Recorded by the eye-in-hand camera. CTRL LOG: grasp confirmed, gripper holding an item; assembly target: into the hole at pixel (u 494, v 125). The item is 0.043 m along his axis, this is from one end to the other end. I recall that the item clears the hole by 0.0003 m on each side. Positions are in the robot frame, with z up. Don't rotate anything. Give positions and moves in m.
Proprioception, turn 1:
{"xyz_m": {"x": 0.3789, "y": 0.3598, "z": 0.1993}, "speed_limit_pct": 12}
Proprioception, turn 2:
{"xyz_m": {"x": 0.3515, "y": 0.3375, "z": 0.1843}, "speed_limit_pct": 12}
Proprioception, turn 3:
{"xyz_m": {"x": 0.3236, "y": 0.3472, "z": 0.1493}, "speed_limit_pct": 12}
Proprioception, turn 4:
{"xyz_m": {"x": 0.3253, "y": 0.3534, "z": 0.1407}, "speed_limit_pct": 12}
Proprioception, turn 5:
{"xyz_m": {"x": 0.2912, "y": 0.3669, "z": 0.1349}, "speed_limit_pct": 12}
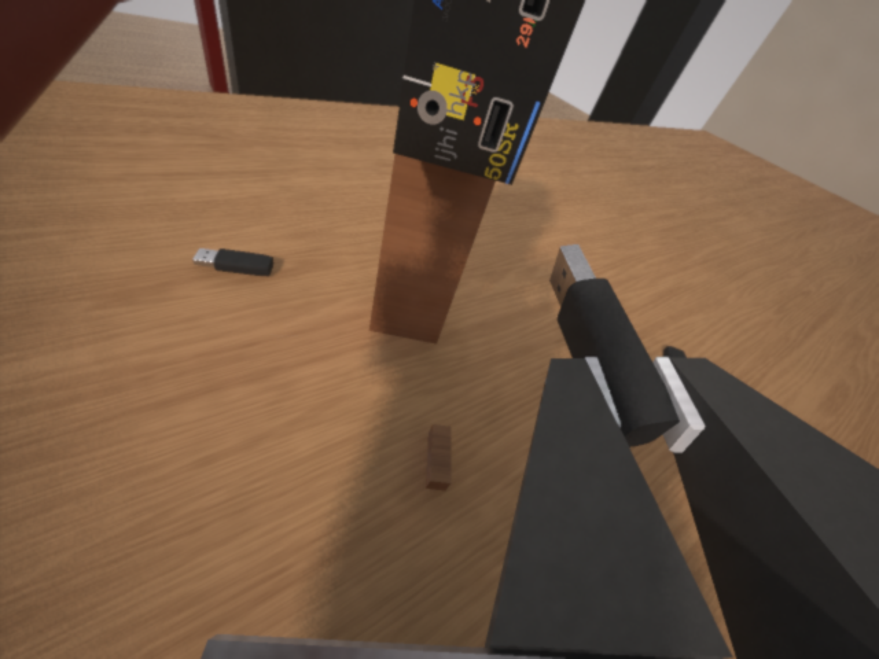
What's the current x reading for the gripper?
0.2912
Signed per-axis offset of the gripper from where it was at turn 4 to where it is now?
{"x": -0.0341, "y": 0.0135, "z": -0.0058}
